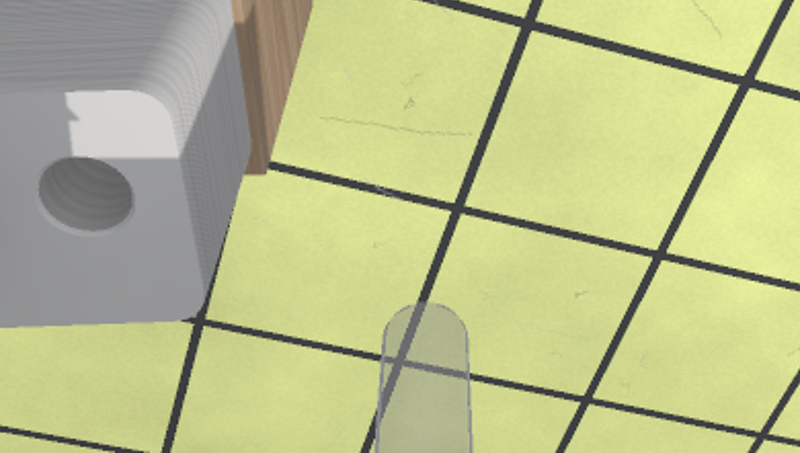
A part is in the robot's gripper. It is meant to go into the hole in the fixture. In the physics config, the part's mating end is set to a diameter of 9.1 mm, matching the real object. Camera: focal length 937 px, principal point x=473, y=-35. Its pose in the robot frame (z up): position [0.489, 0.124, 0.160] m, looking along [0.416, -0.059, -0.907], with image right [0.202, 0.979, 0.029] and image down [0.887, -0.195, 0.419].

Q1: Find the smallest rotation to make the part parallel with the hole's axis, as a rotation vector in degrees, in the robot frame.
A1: [1, 3, 0]
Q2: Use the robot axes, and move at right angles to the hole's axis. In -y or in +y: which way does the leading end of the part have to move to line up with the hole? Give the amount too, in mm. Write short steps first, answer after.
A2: Move right ≈ -38.1 mm, along [0.47, 0.88, 0.00]
Move away from the camera ≈ -4.0 mm, along [0.88, -0.47, 0.00]
y: -38.1 × 0.88 + -4.0 × -0.47 = -31.6 mm
Final answer: -y, 31.6 mm
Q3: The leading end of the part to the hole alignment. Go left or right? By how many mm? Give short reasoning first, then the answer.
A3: Leading end at x=425, y=332, hole at x=84, y=197
Gap along the axis ≈ 5.2 mm
Pushed straight in, it lands at x=426, y=296
Its miss has a component of 355.8 px right
Scale that way ≈ 9.34 px/mm
Offset = 355.8 / 9.34 = 38.1 mm
Final answer: Left, 38.1 mm
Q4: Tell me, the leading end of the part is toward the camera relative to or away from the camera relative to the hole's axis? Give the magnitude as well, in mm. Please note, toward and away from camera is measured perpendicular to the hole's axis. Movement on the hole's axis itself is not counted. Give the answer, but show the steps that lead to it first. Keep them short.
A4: Leading end at x=425, y=332, hole at x=84, y=197
Gap along the axis ≈ 5.2 mm
Pushed straight in, it lands at x=426, y=296
Its miss has a component of 28.8 px away from the camera
Scale that way ≈ 7.18 px/mm
Offset = 28.8 / 7.18 = 4.0 mm
Final answer: Away, 4.0 mm
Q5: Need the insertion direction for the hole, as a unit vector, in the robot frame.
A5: [0.00, 0.00, -1.00]
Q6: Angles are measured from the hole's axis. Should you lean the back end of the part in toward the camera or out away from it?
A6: away
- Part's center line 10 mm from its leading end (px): x=424, y=407
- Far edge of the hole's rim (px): x=78, y=232
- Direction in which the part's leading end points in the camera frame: [-0.04, -0.36, 0.93]
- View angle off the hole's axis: 43°
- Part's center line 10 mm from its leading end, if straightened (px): x=423, y=412
